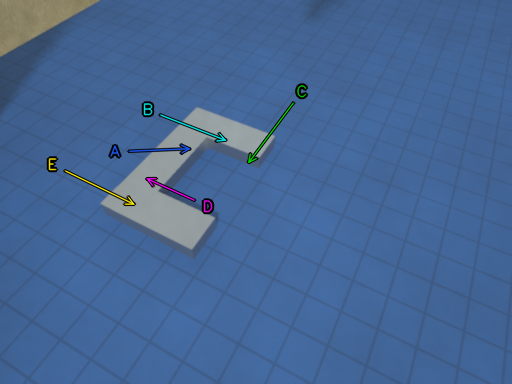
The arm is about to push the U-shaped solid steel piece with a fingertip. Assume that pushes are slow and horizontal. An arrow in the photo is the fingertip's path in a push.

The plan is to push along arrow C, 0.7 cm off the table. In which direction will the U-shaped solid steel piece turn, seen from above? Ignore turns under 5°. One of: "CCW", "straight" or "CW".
CW
